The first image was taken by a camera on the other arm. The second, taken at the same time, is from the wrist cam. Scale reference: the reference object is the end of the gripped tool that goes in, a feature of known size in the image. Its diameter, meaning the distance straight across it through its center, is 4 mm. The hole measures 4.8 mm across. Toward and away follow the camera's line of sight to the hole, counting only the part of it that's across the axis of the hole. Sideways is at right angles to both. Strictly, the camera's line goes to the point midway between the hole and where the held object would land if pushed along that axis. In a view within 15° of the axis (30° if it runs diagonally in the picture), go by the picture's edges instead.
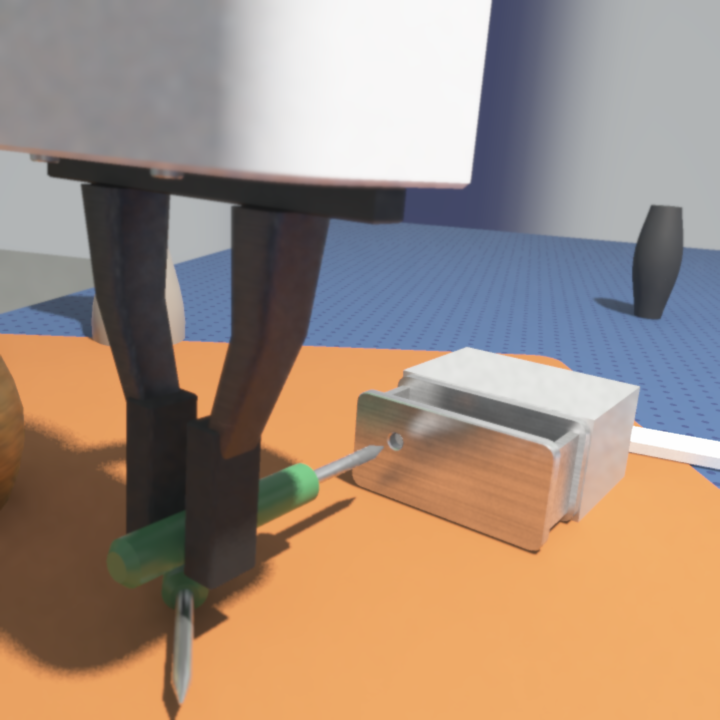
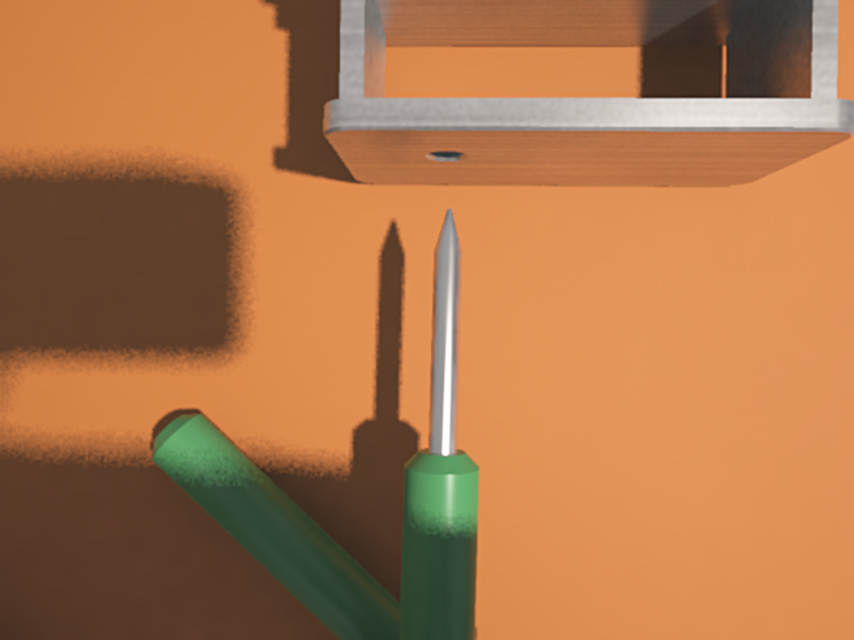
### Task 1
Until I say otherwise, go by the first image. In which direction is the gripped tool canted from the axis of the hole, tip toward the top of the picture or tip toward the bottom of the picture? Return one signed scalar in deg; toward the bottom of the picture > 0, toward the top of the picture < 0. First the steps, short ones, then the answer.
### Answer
Tip at (383, 446)
50 mm back along its center line: (265, 500)
If it were straight, that would be at (267, 504)
The difference has a component of 4.4 px toward the top of the picture
At about 4.16 px/mm, that's 4.4 / 4.16 = 1.1 mm
Its back end leans asin(1.1 / 50) = 1° that way, so its tip points toward the bottom of the picture
Final answer: 1
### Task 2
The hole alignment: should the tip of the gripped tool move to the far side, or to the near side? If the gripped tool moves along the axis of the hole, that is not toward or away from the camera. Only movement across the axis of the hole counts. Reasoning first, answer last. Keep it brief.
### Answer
The first image: tip at (383, 446), hole at (395, 441)
The second image: tip at (449, 208), hole at (446, 156)
Let g be the gap along the axis, d the offset away from the first image's camera, and s the offset downward in the first image
s ≈ -0.1 mm
In the first image it looks 4.0 mm out along the axis: 0.61 g + 0.79 d = 4.0
In the second image it looks 7.1 mm out along the axis: 0.97 g + 0.15 d + 0.19 s = 7.1
Solving: g = 7.4 mm, d = -0.7 mm
Final answer: far side
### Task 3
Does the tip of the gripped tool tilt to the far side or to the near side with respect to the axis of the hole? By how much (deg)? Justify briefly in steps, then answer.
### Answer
If it were straight, the gripped tool would be seen about 39° from end-on
It's seen about 39° from end-on
Its back end leans 39 - 39 = 0°
Final answer: 0°
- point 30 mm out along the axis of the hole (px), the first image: (334, 471)
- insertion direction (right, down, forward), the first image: [0.59, -0.18, 0.79]
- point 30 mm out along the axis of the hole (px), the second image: (443, 371)
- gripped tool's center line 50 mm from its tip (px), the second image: (439, 570)
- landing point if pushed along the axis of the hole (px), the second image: (450, 155)
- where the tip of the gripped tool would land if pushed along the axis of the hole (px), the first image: (396, 440)
